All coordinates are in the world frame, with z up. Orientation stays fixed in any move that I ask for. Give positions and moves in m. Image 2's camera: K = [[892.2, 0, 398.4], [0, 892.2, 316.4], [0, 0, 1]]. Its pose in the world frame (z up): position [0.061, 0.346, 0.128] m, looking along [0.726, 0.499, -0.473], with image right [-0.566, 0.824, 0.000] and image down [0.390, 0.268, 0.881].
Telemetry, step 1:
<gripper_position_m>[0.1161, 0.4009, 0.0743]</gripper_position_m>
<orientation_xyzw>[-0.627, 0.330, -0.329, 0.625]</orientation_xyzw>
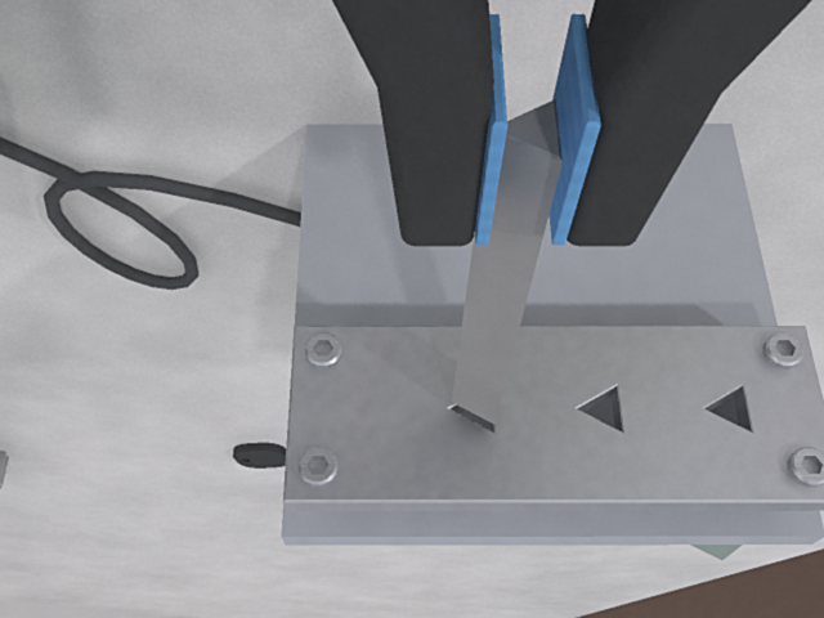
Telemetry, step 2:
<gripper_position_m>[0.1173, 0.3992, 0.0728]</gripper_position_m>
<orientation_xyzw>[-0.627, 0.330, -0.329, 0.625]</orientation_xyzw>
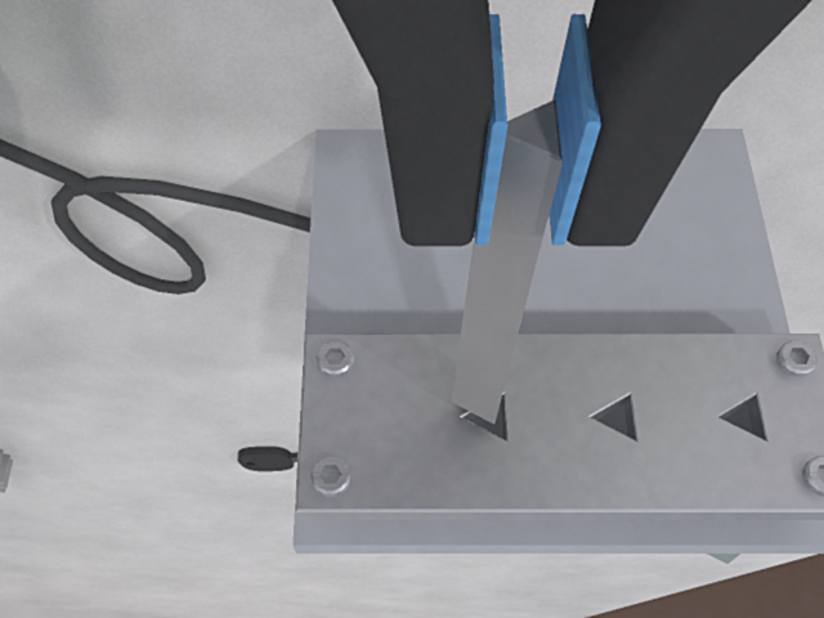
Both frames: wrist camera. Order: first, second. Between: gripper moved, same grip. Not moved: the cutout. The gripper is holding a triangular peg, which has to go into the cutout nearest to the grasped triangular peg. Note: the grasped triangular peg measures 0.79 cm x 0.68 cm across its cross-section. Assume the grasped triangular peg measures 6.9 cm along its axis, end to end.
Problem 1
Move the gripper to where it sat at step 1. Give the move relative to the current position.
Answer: [-0.0012, 0.0017, 0.0015]
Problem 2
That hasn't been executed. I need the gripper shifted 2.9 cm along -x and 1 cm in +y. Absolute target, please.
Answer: [0.0883, 0.4092, 0.0728]
